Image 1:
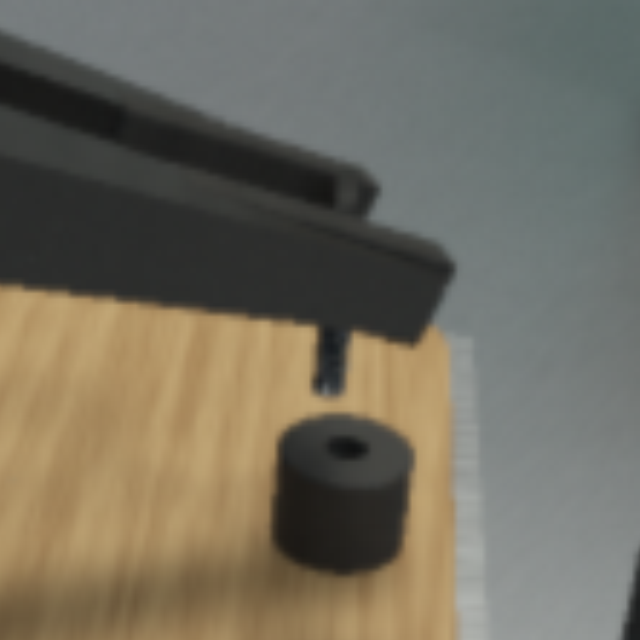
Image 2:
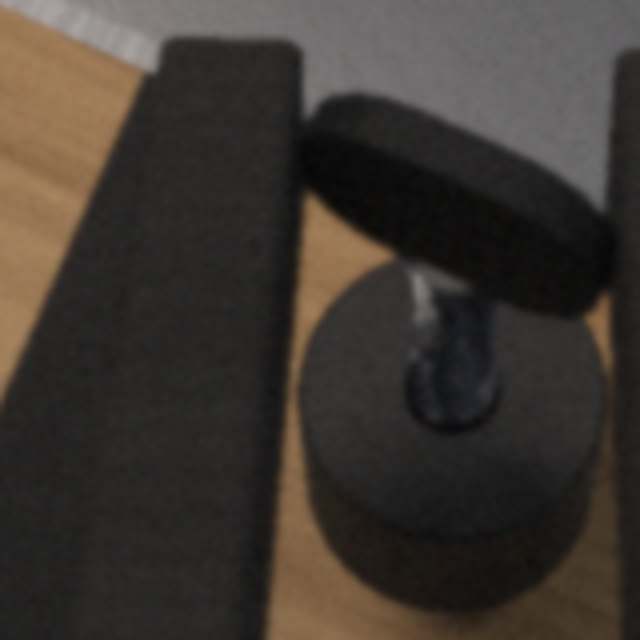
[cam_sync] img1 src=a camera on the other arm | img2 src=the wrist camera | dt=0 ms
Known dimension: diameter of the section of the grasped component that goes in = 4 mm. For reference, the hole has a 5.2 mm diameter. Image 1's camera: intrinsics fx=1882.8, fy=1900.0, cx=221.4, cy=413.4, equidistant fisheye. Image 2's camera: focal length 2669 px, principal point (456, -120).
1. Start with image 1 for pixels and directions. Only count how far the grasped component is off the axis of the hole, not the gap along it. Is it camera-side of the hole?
Yes.

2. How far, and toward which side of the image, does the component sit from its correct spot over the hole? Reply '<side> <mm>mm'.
left 2.8mm

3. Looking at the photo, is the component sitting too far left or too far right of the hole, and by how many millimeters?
Too far left, 2.8 mm

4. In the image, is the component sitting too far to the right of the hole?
No
